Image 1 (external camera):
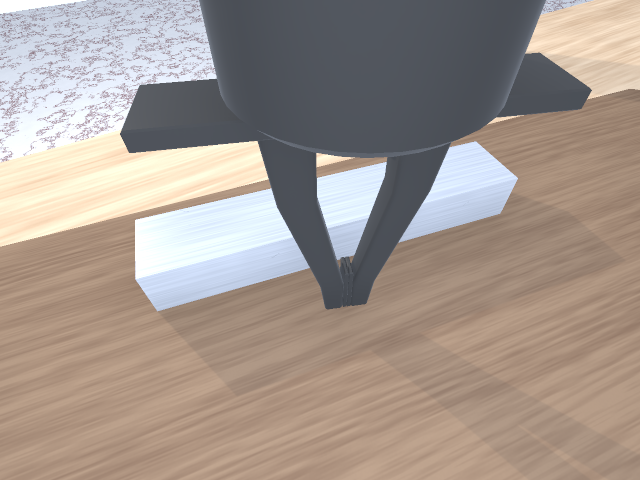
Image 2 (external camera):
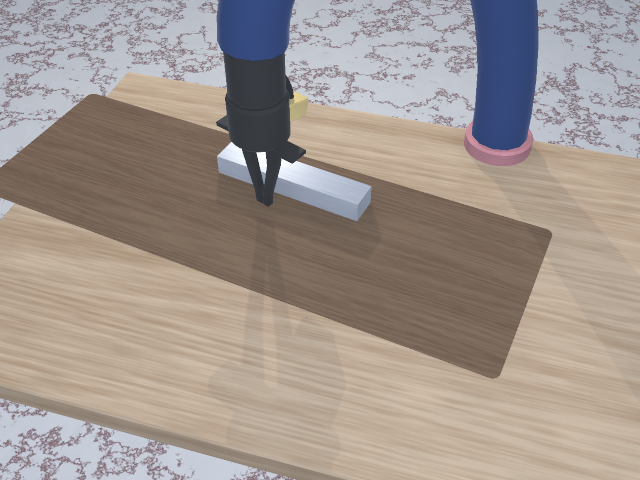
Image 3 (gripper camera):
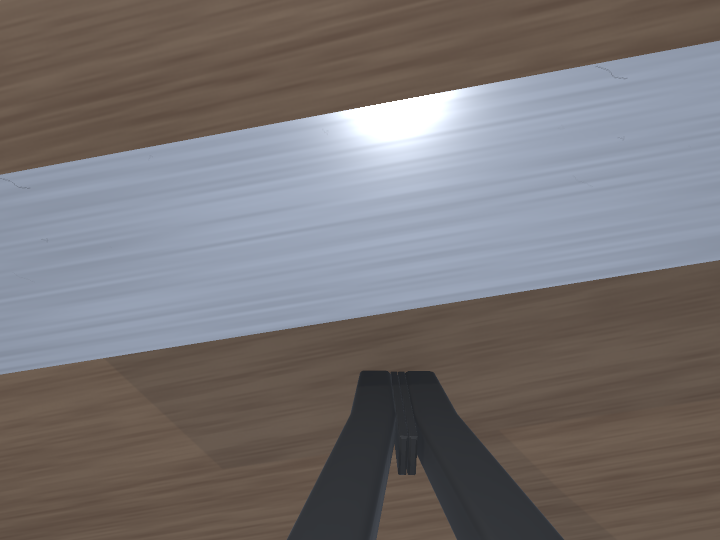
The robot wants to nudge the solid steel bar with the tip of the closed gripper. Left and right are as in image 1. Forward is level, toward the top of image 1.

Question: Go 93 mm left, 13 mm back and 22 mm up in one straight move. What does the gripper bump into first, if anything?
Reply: Nothing
